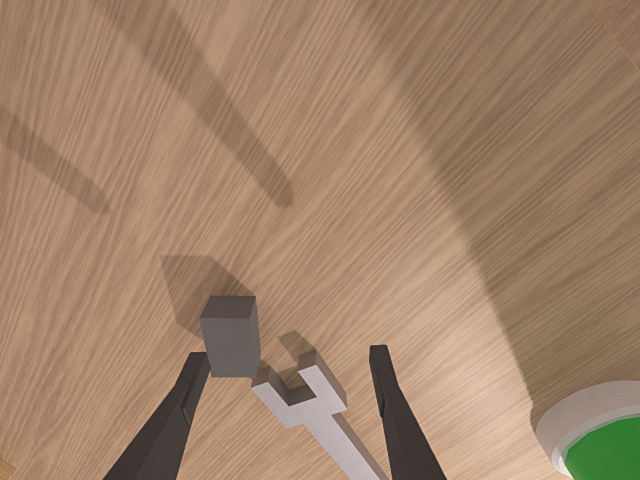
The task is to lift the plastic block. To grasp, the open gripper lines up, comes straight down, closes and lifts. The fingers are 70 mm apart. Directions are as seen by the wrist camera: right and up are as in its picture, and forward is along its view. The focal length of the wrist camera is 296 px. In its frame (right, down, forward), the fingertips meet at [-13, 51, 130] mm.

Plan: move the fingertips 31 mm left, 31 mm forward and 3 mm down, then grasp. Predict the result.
It's held firmly, and lifts cleanly.
